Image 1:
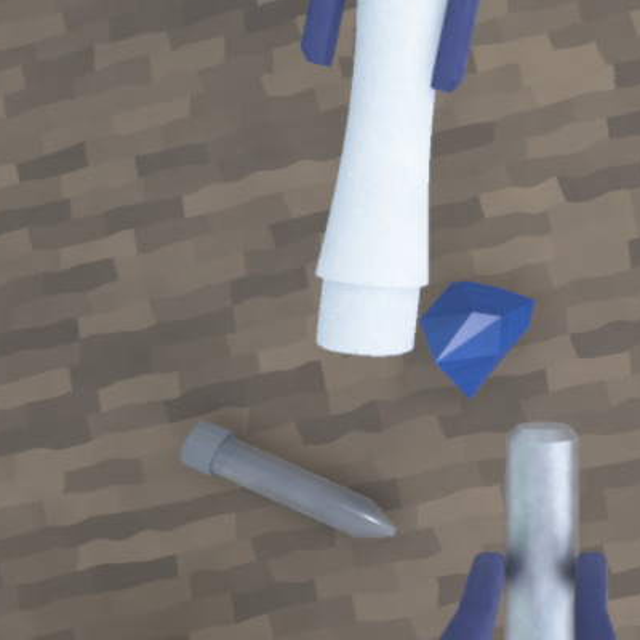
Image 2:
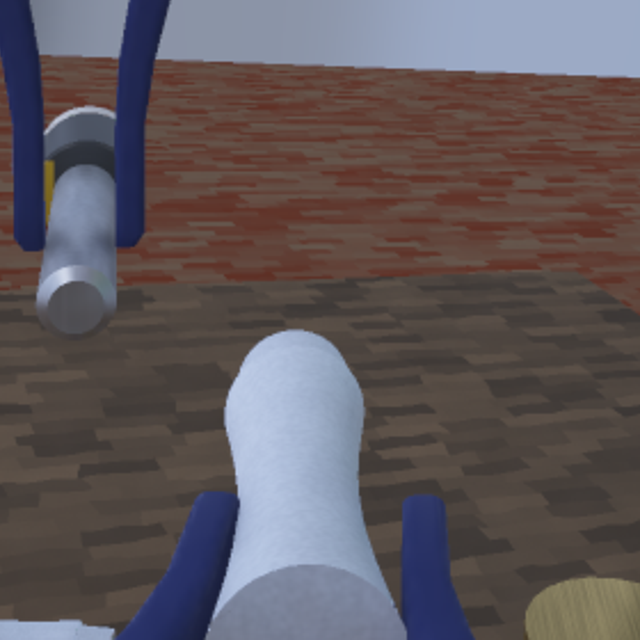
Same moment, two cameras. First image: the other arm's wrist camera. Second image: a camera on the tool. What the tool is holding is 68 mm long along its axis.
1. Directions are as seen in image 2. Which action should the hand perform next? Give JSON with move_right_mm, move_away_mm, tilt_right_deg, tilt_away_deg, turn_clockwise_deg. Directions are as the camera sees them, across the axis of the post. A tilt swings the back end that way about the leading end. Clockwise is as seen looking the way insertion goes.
{"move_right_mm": -27.3, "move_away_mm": -11.0, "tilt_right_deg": 6, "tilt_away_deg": 7, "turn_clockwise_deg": 0}
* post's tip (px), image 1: [542, 425]
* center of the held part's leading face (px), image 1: [365, 345]
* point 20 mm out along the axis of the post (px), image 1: [542, 289]
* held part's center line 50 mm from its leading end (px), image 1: [400, 30]
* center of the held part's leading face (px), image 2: [293, 385]
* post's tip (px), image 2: [76, 307]
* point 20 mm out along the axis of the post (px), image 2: [70, 370]
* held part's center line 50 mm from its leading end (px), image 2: [301, 562]
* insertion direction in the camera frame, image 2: [-0.20, -0.14, 0.97]
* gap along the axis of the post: 11.1 mm
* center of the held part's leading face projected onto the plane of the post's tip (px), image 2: [283, 350]
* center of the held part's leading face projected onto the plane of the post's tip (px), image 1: [363, 417]
